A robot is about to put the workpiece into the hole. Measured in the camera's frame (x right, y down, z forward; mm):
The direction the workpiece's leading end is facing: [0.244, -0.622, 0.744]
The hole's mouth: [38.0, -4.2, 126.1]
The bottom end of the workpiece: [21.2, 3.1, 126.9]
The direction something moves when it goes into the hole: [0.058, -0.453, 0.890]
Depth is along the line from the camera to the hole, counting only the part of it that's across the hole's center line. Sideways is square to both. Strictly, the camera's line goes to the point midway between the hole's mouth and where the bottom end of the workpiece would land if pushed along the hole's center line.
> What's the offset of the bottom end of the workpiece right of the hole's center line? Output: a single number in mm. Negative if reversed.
-17.9

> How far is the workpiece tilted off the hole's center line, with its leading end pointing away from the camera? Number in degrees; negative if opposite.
-8

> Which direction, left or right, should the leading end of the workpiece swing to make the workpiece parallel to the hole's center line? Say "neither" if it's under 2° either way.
left
